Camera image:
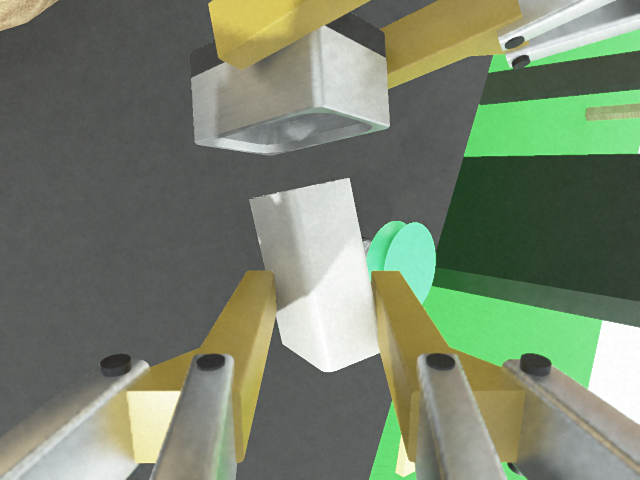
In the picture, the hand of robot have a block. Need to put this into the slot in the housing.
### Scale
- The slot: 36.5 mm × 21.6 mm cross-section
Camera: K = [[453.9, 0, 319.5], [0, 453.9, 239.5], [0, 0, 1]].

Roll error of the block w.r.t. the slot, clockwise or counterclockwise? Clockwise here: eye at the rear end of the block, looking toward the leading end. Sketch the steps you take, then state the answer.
Across its leading end, its midline runs from (263, 195) to (324, 182)
Matched to the slot, that would run from (272, 194) to (315, 184)
So it's rolled about 26° counterclockwise
=> counterclockwise
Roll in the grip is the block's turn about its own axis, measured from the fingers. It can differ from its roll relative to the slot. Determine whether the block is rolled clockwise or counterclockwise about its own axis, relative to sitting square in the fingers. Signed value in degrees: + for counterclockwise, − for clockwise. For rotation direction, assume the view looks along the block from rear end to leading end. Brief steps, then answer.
Across its leading end, its midline runs from (263, 195) to (324, 182)
Square in the fingers, that would run from (262, 196) to (327, 182)
So it's rolled about 25° clockwise
=> -25
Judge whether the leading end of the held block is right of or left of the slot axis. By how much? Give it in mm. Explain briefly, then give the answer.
Leading end at (295, 189), slot at (290, 136)
Gap along the axis ≈ 13.8 mm
Pushed straight in, it lands at (292, 135)
Its miss has a component of 2.0 px right
Scale that way ≈ 3.88 px/mm
Offset = 2.0 / 3.88 = 0.5 mm
=> right, 0.5 mm
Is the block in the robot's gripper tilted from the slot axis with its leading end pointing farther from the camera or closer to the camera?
closer
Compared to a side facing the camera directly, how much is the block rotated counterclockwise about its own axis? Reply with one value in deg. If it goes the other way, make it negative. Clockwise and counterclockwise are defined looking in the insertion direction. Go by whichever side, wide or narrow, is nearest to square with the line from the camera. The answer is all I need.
-22
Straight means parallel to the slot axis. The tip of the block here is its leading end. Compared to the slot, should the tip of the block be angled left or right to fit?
Right.
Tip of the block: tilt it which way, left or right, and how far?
9° to the right
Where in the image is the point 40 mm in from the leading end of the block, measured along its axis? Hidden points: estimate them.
(326, 335)
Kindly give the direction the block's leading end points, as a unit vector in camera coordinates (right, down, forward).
[-0.21, -0.97, -0.12]
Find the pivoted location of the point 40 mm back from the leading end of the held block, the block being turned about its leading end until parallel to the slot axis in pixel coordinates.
(303, 344)
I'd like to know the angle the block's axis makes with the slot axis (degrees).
11°
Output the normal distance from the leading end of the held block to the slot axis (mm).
0.7 mm
